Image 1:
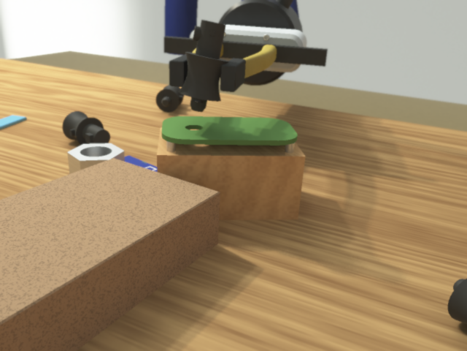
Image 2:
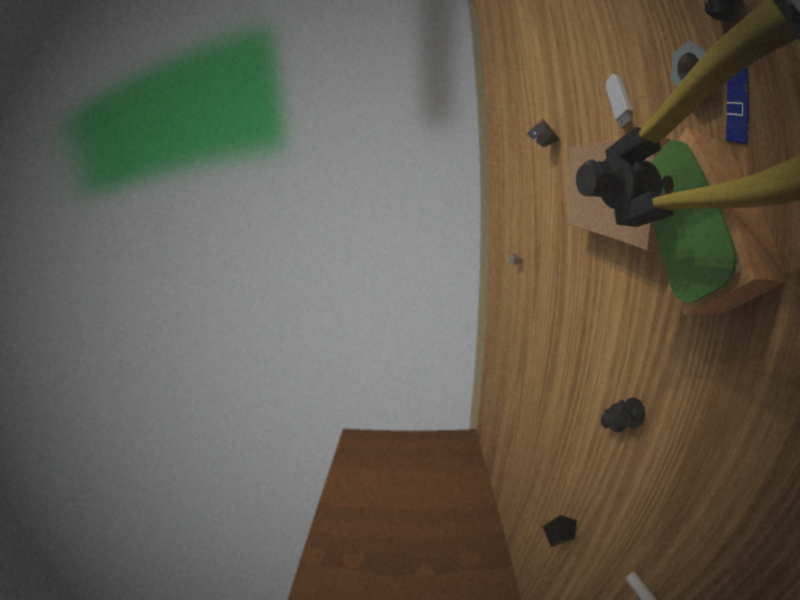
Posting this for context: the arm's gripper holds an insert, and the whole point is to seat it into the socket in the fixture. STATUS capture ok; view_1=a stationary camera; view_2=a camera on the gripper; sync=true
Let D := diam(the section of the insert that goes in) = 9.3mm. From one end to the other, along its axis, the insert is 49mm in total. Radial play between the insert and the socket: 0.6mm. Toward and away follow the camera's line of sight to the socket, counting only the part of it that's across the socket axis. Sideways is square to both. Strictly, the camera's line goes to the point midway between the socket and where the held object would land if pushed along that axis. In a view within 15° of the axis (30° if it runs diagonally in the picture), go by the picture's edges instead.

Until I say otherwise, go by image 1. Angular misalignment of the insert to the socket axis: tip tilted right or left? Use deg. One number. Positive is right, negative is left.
-10
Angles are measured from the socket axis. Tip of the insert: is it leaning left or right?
Left.
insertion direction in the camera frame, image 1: [-0.05, 0.92, 0.39]
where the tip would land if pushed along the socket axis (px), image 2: (666, 188)
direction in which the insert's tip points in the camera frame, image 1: [-0.21, 0.94, 0.28]
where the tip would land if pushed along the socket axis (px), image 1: (196, 128)
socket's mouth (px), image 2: (667, 185)
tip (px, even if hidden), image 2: (653, 185)
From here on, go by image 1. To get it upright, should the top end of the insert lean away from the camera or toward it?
toward
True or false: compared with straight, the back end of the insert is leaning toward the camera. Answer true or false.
false
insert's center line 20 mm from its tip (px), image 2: (628, 183)
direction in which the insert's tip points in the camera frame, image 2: [0.99, -0.14, 0.10]
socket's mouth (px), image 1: (194, 127)
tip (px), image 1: (197, 110)
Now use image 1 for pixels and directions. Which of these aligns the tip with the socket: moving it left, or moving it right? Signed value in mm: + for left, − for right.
+1.5
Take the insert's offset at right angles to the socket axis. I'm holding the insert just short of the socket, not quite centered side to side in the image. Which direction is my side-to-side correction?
Leftward.
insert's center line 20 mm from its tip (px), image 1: (203, 75)
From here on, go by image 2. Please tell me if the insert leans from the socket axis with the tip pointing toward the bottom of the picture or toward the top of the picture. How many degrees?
3° up
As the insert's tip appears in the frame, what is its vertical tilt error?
Tip tilted up
